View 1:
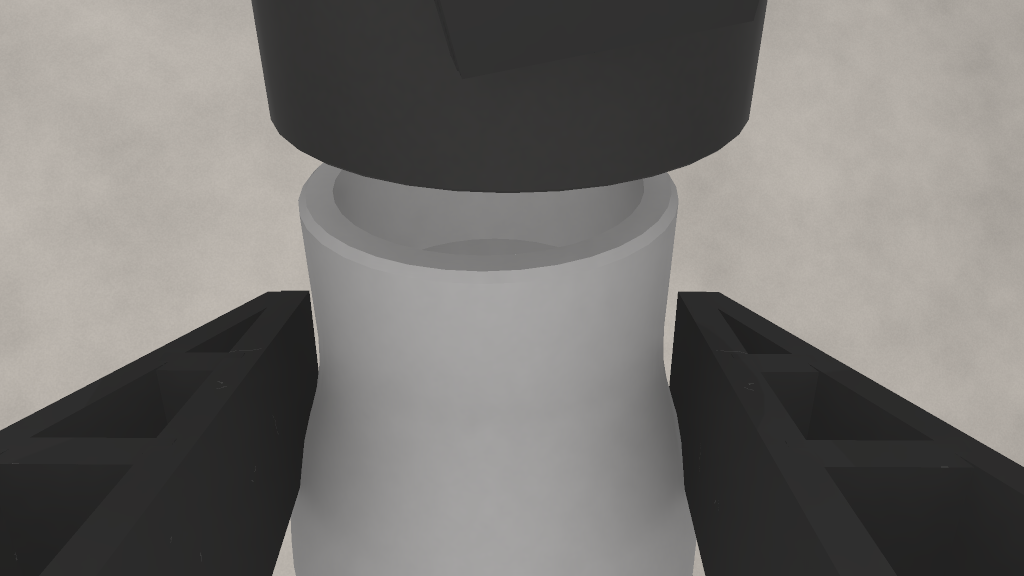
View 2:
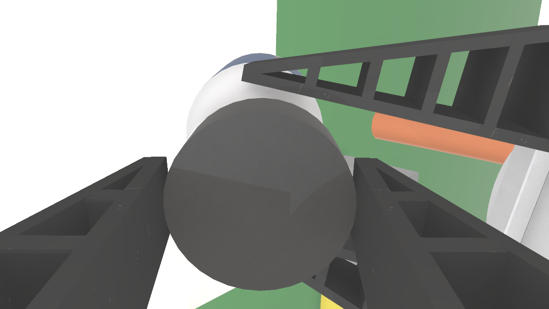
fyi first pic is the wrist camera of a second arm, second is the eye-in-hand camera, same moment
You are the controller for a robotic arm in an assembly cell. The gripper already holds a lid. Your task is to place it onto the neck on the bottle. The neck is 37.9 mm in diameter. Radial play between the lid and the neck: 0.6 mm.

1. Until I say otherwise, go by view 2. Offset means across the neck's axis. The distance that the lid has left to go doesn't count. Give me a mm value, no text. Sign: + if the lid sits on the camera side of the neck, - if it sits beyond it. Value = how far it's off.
2
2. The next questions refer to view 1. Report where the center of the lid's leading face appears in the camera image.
(510, 94)
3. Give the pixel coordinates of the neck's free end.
(489, 179)
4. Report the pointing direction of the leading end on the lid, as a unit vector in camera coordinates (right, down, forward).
[0.00, 0.85, 0.53]
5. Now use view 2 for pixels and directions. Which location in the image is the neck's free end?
(248, 171)
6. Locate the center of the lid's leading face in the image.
(262, 179)
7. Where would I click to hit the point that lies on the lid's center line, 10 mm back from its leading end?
(260, 193)
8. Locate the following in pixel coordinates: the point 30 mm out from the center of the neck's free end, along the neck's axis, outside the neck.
(240, 217)
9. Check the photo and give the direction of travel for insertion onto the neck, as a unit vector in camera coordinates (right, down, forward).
[0.00, -0.28, 0.96]
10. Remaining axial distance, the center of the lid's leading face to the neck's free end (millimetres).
10 mm
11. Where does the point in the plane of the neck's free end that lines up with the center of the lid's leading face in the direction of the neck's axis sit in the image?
(263, 167)
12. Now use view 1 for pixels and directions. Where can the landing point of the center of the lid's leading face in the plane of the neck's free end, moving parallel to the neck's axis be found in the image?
(510, 195)
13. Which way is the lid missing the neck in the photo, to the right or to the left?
It's missing it to the right.
